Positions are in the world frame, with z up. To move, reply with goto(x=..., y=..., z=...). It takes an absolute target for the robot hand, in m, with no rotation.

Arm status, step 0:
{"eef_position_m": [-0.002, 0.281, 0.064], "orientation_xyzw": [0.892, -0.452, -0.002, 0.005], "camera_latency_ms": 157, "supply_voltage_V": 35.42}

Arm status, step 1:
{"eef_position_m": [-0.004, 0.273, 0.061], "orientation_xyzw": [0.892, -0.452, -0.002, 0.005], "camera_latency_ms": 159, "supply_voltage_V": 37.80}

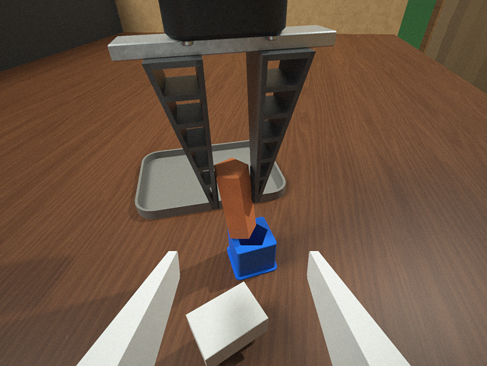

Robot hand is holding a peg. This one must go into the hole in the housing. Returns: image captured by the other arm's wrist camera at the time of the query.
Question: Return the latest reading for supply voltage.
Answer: 37.80 V
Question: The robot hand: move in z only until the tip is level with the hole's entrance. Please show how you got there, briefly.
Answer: Now at [-0.004, 0.273, 0.061]
Move by [0.000, 0.000, -0.002]
x: -0.004 + 0.000 = -0.004
y: 0.273 + 0.000 = 0.273
z: 0.061 - 0.002 = 0.059
Answer: goto(x=-0.004, y=0.273, z=0.059)
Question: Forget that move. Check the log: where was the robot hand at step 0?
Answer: [-0.002, 0.281, 0.064]
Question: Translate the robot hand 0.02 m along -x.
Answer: goto(x=-0.024, y=0.273, z=0.061)
